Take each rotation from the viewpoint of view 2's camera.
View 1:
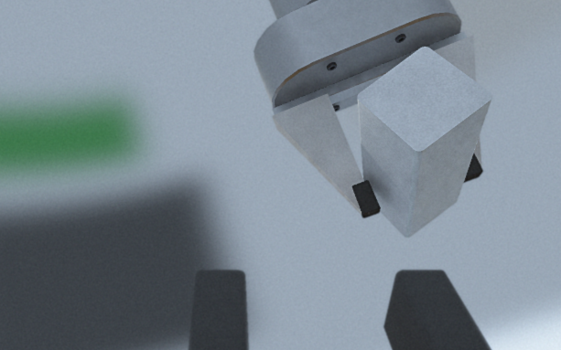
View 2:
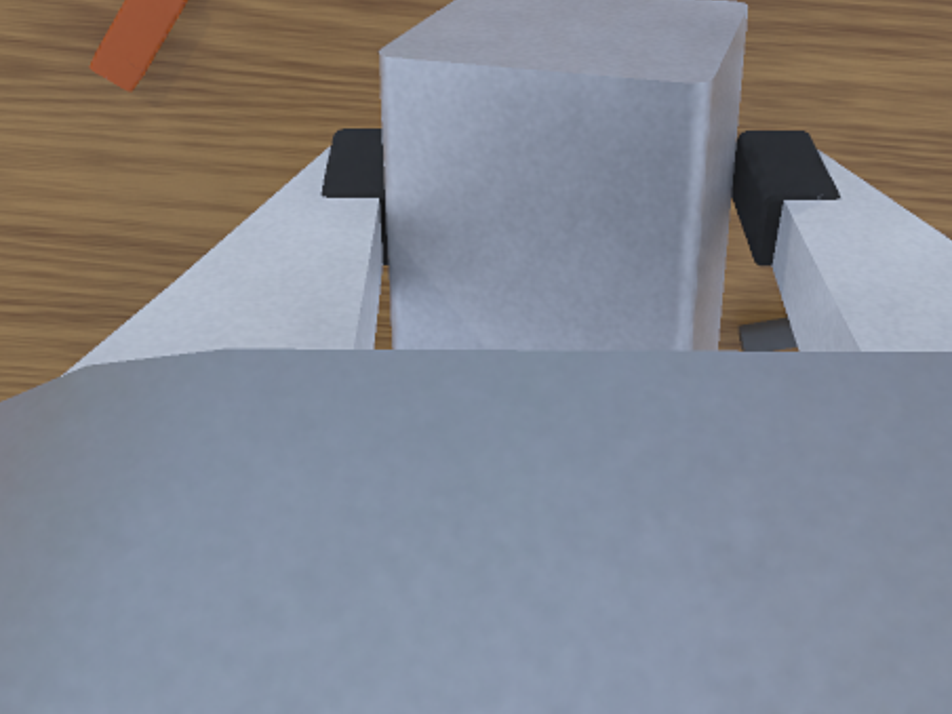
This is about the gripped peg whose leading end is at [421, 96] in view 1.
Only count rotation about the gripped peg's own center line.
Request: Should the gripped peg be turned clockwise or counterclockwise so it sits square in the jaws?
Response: counterclockwise

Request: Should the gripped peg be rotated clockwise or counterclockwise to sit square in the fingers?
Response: counterclockwise
